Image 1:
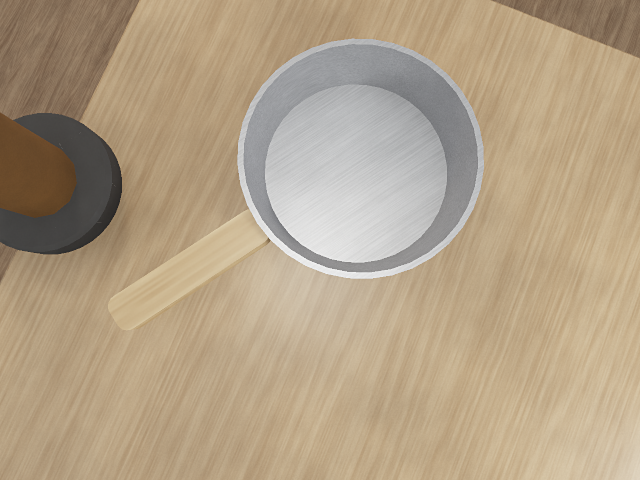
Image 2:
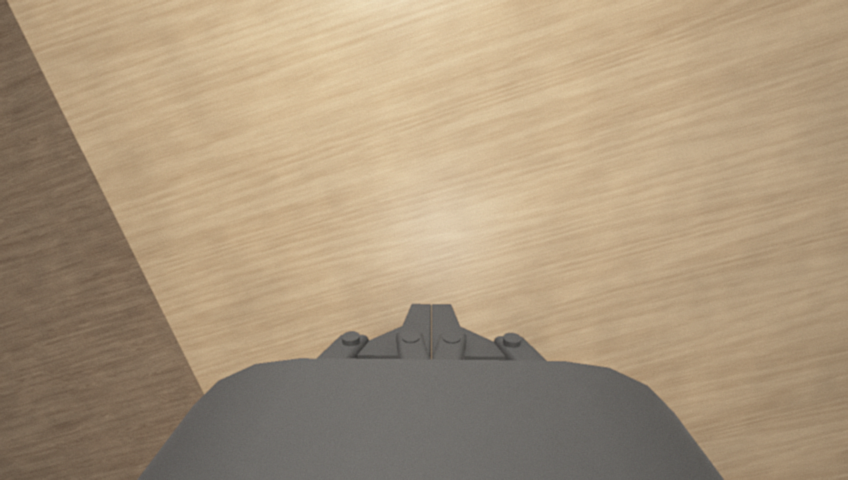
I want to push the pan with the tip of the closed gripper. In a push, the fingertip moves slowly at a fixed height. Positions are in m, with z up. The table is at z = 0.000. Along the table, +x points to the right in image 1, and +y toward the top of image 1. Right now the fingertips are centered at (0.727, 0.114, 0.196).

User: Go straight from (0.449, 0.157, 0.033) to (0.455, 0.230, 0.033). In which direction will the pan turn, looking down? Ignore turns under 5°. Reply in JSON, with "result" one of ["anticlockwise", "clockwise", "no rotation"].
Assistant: {"result": "clockwise"}
